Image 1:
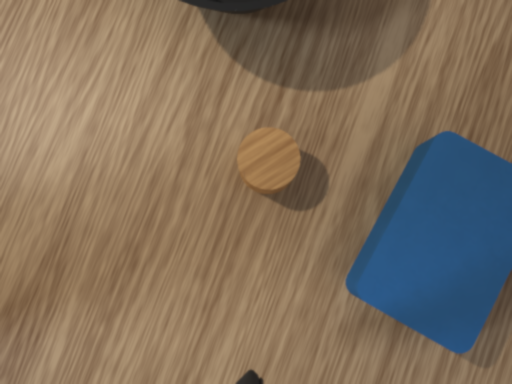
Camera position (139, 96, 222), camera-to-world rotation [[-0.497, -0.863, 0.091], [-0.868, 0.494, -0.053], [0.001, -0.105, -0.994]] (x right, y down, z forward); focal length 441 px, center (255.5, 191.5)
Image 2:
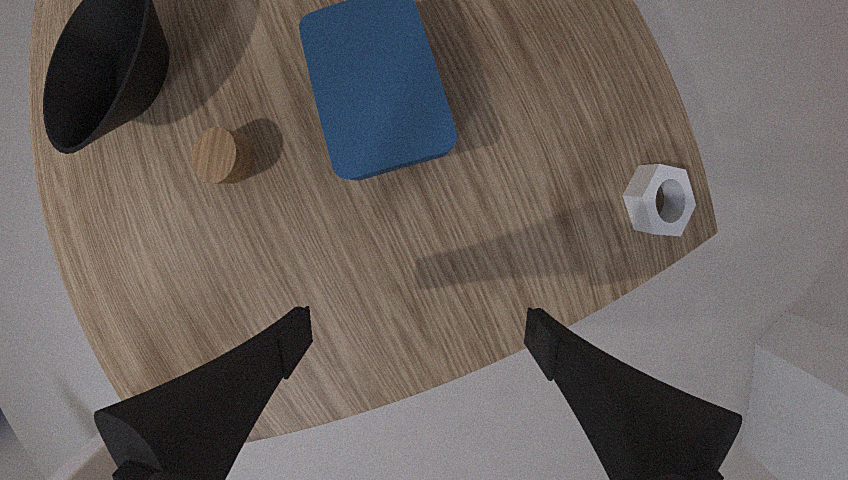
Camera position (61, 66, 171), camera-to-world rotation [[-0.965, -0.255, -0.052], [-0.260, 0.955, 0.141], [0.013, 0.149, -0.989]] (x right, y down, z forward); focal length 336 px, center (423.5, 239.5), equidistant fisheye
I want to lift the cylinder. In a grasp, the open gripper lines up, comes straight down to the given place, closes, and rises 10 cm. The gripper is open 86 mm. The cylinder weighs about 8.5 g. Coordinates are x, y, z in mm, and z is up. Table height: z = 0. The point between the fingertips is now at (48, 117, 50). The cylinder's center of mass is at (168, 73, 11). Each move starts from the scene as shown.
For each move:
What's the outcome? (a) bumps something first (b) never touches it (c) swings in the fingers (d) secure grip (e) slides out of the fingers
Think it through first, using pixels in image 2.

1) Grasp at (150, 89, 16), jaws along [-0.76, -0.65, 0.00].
Open fingertips: (185, 230) and (308, 151)
Their height above the table: 16 mm
Way in: clear.
Between the pads: nothing. They close 2 mm to the side of it.
Answer: b

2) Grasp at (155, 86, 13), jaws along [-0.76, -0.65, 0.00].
Open fingertips: (181, 223) and (300, 144)
Their height above the table: 13 mm
Way in: clear.
The fingers overlap it by 8 mm from their tips.
They meet a corner or a slope.
That's too steep for friction to hold.
Answer: e

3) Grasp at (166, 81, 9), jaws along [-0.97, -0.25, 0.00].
Open fingertips: (168, 176) and (295, 167)
Their height above the table: 9 mm
Way in: clear.
The fingers overlap it by 12 mm from their tips.
Width at the pads: 28 mm
Once gripped, the pads press on it about 5° from head-on.
Weight: about 8.5 g
Center of mass: (223, 156), 8 mm horizontally from the middle of where it's gripped
The pads can hold that.
Answer: d
